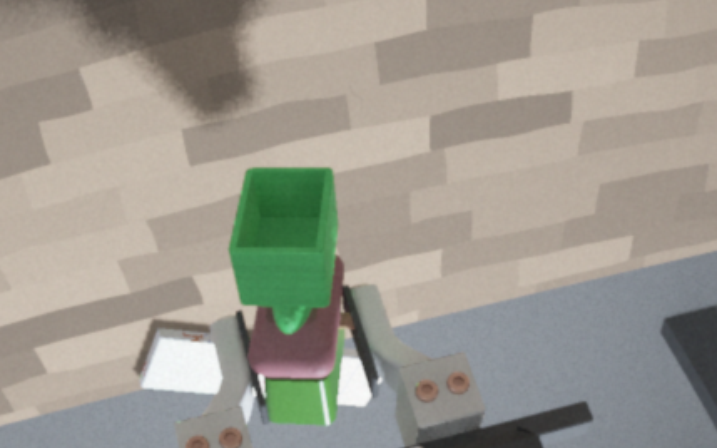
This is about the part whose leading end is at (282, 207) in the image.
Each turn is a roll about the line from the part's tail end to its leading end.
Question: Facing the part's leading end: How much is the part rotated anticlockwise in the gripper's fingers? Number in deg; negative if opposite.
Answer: -19

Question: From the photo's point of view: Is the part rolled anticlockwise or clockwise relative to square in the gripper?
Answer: clockwise
